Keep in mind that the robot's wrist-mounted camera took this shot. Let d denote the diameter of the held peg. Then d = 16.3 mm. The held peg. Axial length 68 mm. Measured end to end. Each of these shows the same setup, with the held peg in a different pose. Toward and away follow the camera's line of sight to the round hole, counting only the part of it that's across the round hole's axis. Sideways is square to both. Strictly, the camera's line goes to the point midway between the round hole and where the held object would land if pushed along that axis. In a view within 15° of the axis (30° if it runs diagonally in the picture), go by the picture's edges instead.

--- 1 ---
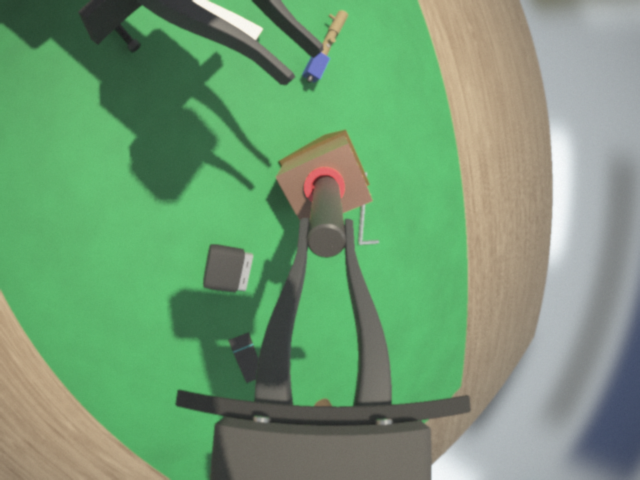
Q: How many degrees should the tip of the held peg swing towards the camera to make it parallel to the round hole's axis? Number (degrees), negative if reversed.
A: 0
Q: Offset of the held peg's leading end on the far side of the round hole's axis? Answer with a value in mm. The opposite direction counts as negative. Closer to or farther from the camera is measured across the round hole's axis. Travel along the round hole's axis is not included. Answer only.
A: 0.5
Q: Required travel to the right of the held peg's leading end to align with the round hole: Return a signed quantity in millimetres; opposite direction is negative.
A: -1.6
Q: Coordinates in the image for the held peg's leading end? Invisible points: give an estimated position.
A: (327, 188)
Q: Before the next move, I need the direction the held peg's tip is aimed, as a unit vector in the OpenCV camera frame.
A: [0.03, -0.49, 0.87]

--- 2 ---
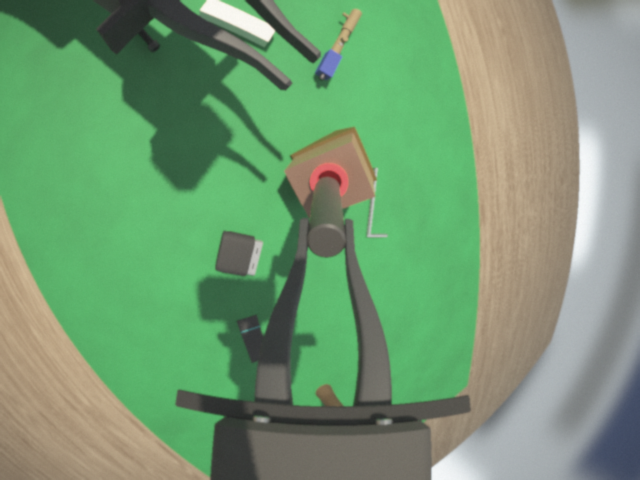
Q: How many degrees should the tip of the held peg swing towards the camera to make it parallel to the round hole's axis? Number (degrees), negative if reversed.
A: 4
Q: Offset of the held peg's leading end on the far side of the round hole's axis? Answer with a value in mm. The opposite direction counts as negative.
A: -0.1
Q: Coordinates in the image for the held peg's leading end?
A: (327, 188)
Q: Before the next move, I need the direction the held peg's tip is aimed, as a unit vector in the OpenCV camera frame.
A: [0.03, -0.49, 0.87]

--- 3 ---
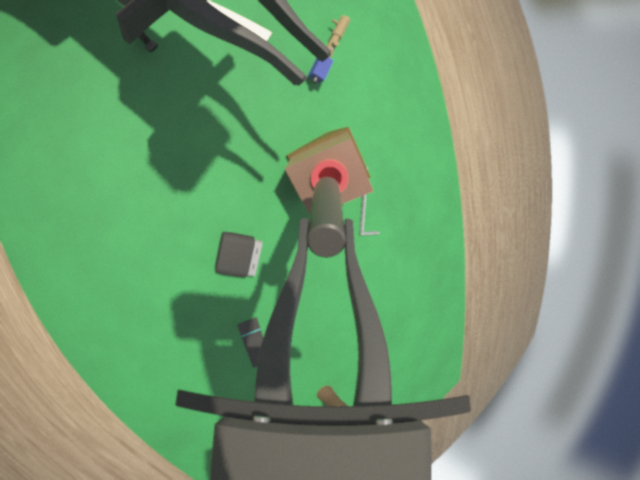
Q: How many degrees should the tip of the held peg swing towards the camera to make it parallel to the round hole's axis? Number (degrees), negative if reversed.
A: 0
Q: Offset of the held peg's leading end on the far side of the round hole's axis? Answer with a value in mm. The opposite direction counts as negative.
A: 1.0
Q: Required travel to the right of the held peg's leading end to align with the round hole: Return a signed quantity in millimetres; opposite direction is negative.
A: 1.7
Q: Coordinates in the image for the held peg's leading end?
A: (327, 189)
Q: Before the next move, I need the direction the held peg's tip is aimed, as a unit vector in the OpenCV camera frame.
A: [0.03, -0.49, 0.87]

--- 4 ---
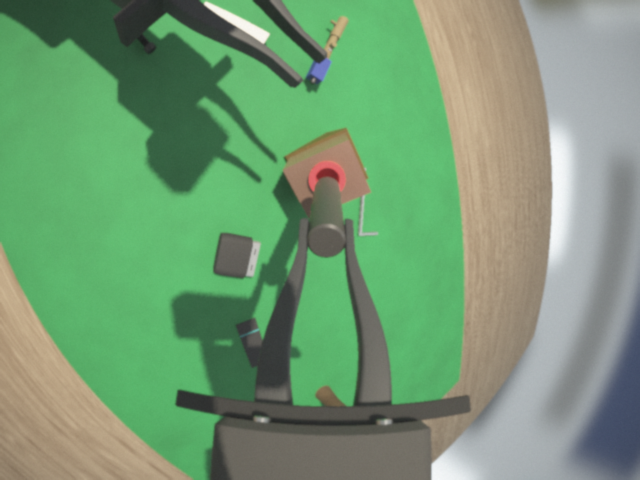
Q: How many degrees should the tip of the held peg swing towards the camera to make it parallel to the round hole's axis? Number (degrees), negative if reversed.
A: 0
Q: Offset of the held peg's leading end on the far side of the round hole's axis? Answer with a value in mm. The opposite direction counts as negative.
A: 0.0
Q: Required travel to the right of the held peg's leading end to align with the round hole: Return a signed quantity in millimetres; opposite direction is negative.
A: 0.0
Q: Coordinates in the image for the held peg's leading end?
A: (327, 188)
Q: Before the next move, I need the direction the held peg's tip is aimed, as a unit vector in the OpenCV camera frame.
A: [0.03, -0.49, 0.87]

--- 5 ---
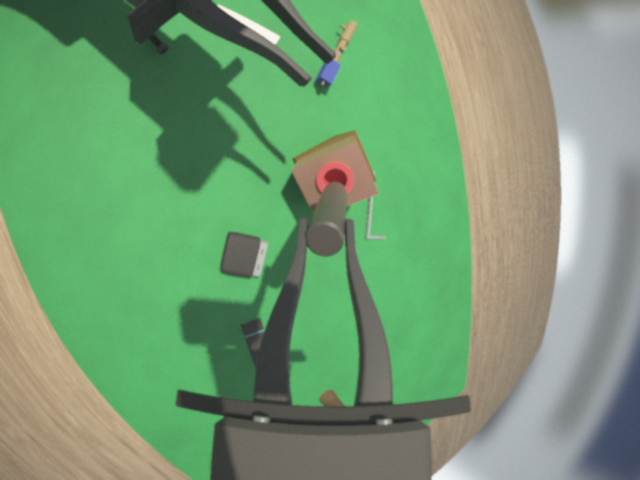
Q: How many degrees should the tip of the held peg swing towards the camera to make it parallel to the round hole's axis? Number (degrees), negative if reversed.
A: 2
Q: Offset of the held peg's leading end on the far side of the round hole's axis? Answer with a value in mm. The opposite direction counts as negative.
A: 3.1
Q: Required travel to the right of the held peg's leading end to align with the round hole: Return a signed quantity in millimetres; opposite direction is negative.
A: -0.2
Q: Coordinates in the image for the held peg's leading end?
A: (334, 194)
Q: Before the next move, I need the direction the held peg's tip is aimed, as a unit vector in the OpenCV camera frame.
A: [0.11, -0.43, 0.89]

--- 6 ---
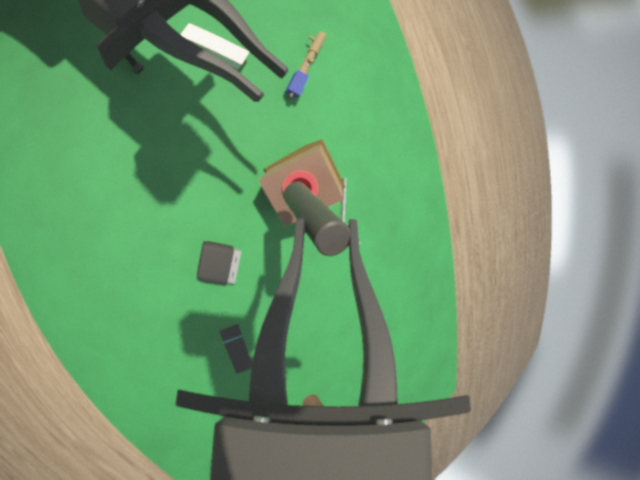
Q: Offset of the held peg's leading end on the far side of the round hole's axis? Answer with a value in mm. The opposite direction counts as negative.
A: -4.4
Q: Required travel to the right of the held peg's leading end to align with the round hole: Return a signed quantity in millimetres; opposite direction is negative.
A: 2.0
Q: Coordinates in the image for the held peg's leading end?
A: (295, 193)
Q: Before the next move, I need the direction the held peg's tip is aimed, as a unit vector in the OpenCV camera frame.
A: [-0.32, -0.43, 0.85]

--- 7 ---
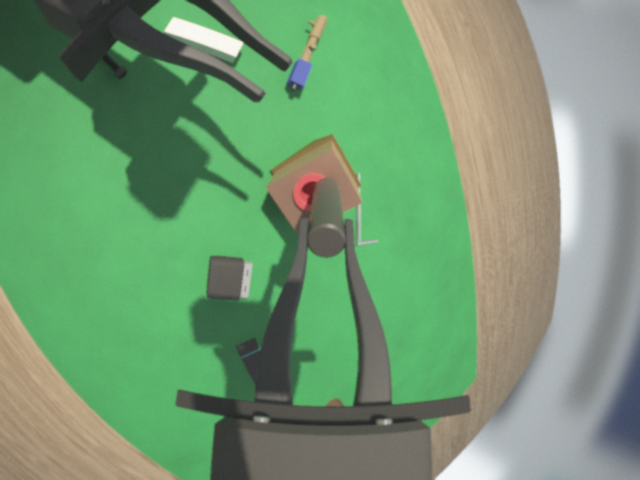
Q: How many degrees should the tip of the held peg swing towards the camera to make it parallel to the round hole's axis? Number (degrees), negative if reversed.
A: 0
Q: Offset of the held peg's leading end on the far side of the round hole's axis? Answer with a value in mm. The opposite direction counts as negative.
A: -5.4
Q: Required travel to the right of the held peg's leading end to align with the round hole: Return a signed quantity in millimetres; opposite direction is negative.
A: -8.5
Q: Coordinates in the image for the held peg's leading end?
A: (327, 188)
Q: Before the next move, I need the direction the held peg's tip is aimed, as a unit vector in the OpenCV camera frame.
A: [0.03, -0.49, 0.87]

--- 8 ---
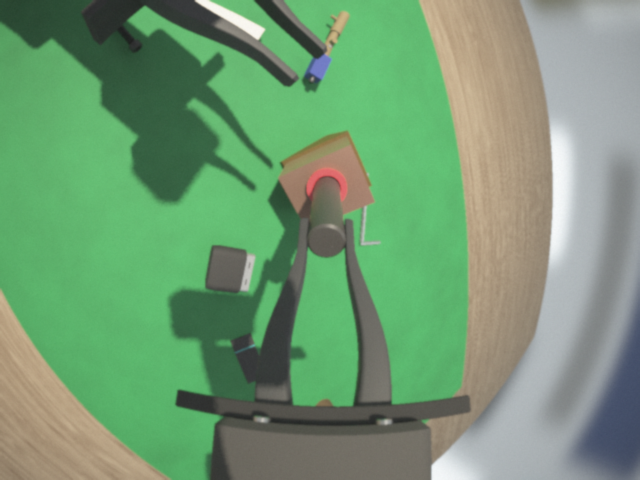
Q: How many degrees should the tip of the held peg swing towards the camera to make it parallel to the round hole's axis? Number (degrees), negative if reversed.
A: 0
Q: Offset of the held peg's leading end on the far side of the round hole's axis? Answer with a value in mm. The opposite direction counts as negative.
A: -0.1
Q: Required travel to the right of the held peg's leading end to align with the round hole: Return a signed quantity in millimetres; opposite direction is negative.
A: 0.0
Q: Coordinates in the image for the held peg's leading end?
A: (327, 188)
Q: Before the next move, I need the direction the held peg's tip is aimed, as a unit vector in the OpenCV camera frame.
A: [0.03, -0.49, 0.87]
